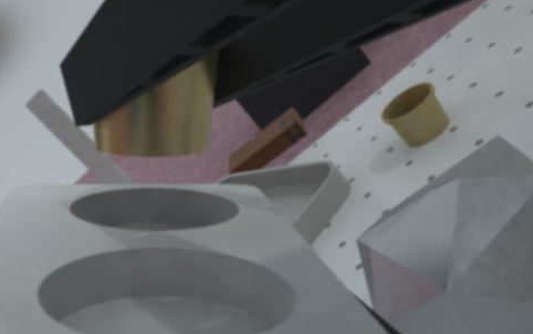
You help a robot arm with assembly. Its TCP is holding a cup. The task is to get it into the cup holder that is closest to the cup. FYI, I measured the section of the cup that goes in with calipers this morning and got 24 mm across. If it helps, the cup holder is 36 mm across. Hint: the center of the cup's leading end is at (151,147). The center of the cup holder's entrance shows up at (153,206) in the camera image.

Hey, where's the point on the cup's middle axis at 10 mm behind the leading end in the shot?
(151,98)
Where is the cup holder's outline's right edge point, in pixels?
(238,207)
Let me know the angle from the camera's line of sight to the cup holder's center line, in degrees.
76°
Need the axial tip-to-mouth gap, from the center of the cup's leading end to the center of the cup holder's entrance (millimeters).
11.8 mm
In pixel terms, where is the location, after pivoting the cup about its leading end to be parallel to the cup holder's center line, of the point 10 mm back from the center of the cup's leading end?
(151,98)
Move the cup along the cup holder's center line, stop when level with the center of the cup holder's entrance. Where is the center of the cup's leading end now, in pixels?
(150,201)
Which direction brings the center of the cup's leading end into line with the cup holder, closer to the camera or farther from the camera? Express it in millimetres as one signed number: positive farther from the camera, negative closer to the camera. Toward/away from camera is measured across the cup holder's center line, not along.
-4.1
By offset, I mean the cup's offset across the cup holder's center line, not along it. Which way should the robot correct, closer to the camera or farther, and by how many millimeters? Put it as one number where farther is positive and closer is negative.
-4.1 mm
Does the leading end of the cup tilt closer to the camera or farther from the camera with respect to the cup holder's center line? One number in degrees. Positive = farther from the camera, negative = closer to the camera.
0
